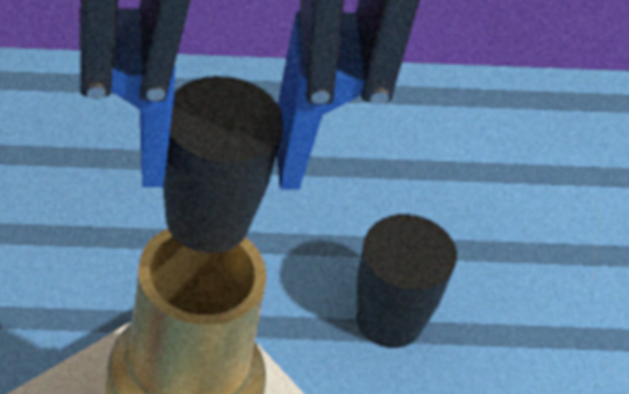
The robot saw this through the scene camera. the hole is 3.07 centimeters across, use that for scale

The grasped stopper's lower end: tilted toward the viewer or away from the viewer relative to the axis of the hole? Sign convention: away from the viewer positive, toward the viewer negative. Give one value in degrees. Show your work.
Lower end at (207, 220)
30 mm back along its center line: (219, 148)
If it were straight, that would be at (217, 153)
The difference has a component of 5.4 px away from the viewer
At about 2.81 px/mm, that's 5.4 / 2.81 = 1.9 mm
Its upper end leans asin(1.9 / 30) = 4° that way, so its lower end points toward the viewer
Answer: -4
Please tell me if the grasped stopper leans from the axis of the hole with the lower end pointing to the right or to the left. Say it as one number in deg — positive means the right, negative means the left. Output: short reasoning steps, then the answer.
Lower end at (207, 220)
30 mm back along its center line: (219, 148)
If it were straight, that would be at (217, 153)
The difference has a component of 0.7 px to the right
At about 3.68 px/mm, that's 0.7 / 3.68 = 0.2 mm
Its upper end leans asin(0.2 / 30) = 0° that way
Answer: 0
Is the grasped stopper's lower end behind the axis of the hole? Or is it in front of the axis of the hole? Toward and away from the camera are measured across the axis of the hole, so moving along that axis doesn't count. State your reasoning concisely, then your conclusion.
Lower end at (207, 220), hole at (202, 272)
Gap along the axis ≈ 17.7 mm
Pushed straight in, it lands at (201, 257)
Its miss has a component of 14.0 px away from the viewer
Scale that way ≈ 2.75 px/mm
Offset = 14.0 / 2.75 = 5.1 mm
Answer: behind
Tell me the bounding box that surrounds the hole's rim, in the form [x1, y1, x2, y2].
[149, 230, 255, 315]
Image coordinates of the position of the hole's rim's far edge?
(208, 230)
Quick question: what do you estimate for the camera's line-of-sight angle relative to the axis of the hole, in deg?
37
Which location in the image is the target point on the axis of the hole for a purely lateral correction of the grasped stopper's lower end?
(208, 235)
